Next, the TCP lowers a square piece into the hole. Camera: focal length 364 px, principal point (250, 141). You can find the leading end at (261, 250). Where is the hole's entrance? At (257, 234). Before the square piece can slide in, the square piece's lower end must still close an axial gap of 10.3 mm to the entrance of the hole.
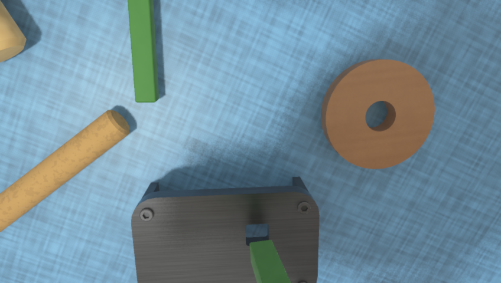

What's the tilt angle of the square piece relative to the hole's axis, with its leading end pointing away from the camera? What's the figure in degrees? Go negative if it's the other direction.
1

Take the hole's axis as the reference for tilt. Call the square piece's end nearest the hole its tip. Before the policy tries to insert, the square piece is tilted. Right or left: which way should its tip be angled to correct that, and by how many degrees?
Right, 6 degrees

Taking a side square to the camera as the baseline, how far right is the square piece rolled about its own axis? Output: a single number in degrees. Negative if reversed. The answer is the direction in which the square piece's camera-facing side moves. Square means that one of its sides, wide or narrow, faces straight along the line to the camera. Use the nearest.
15

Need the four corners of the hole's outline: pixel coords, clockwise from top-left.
(245, 224), (268, 223), (269, 244), (245, 246)

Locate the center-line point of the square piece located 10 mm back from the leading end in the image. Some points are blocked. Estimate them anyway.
(267, 268)

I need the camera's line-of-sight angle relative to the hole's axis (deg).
29

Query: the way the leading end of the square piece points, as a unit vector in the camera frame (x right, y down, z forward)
[-0.15, -0.21, 0.97]

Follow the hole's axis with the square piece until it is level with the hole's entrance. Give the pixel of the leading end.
(258, 234)
